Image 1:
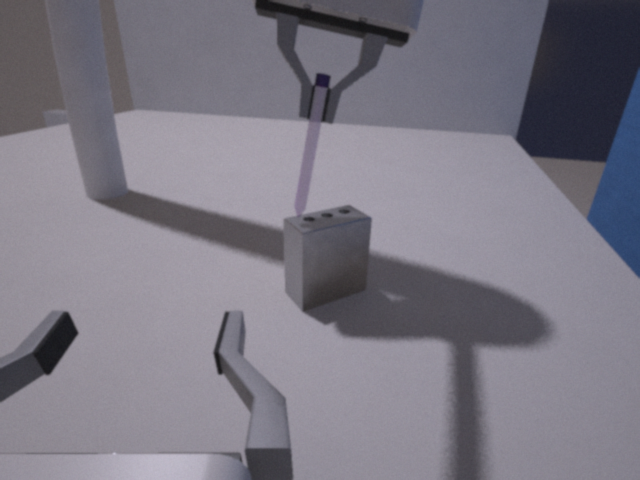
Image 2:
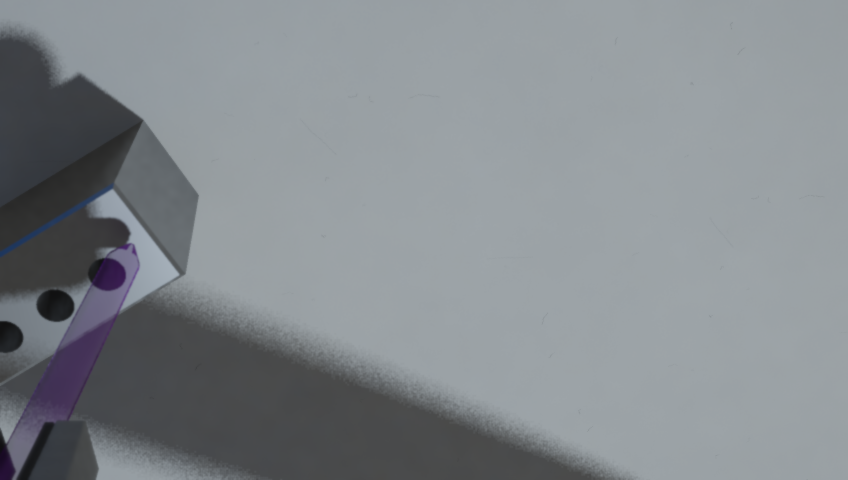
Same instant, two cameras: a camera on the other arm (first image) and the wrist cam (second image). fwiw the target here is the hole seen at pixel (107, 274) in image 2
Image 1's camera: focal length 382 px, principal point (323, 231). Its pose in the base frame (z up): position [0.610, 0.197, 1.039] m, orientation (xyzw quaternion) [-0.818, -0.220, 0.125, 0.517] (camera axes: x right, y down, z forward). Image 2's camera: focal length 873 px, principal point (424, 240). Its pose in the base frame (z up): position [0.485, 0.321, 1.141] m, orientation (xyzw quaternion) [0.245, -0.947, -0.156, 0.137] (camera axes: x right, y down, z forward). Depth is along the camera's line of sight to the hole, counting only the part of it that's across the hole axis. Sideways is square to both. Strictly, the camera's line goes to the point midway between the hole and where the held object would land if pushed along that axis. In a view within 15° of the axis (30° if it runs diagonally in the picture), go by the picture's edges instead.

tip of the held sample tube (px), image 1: (298, 216)
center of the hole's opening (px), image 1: (309, 219)
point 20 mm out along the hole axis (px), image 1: (309, 193)
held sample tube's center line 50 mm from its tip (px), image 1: (310, 146)
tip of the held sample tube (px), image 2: (130, 246)
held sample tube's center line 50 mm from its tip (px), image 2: (63, 382)
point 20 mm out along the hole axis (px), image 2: (94, 308)
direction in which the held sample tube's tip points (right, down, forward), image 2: [-0.01, -0.54, 0.84]
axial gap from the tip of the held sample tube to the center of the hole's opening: 6.1 mm
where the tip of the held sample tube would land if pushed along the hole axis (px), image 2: (133, 237)
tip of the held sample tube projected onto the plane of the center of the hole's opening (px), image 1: (298, 224)
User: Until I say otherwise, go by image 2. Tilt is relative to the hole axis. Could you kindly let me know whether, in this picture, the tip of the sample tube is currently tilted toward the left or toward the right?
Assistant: The tip is tilted toward the right.
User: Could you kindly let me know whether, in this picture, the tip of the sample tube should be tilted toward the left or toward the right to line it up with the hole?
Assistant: The tip should be tilted toward the left.
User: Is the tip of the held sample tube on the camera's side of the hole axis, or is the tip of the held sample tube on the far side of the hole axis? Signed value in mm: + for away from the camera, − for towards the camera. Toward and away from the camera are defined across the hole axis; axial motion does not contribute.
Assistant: -12.1
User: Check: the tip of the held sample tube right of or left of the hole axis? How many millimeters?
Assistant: right, 3.1 mm
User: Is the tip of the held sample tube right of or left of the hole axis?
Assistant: right
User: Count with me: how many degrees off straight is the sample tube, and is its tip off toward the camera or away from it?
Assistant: 14 degrees, toward the camera.
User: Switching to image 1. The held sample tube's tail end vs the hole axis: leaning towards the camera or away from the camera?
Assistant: away
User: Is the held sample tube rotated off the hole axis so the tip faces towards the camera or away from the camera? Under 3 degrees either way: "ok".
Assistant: towards
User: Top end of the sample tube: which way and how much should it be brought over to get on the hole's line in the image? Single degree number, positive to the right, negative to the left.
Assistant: -10°
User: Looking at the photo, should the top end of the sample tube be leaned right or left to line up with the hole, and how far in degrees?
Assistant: Left, 10°
